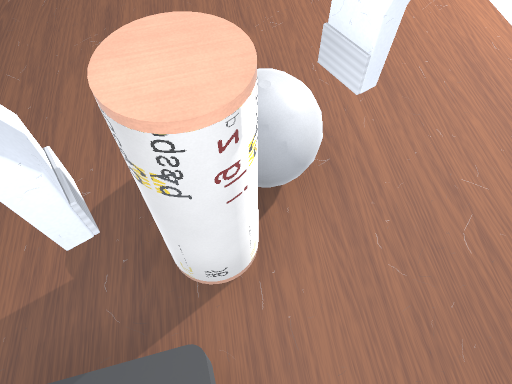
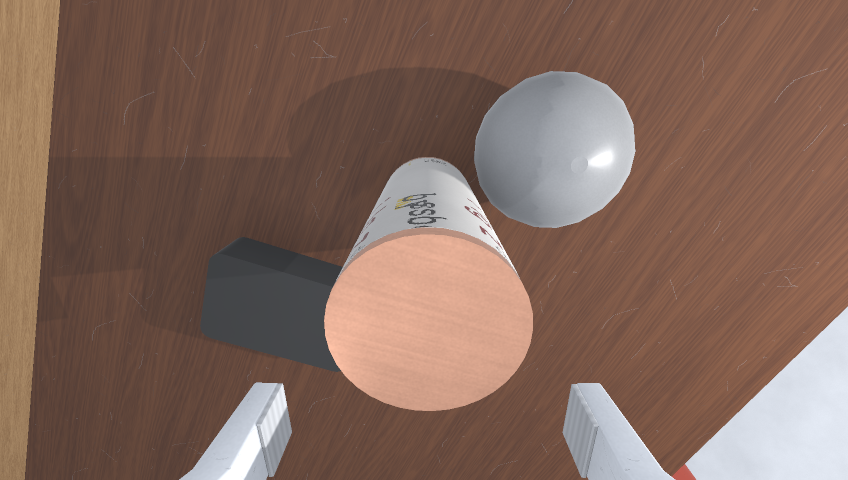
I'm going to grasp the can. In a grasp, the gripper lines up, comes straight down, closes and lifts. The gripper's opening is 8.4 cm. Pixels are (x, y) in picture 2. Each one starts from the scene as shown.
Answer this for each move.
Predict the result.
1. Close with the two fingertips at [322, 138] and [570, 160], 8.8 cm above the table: The fingers miss it, and close on air.
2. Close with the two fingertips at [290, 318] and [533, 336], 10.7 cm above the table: It's held firmly, and lifts cleanly.
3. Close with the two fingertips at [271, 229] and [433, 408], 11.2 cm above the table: It slips out as the fingers close.
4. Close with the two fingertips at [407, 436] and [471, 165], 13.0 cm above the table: It's held firmly, and lifts cleanly.
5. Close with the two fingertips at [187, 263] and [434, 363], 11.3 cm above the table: A finger hits the can on the way in.
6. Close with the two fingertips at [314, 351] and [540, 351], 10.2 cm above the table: A finger catches its edge, and pushes it aside.
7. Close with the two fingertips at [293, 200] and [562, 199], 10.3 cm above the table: It slips out as the fingers close.
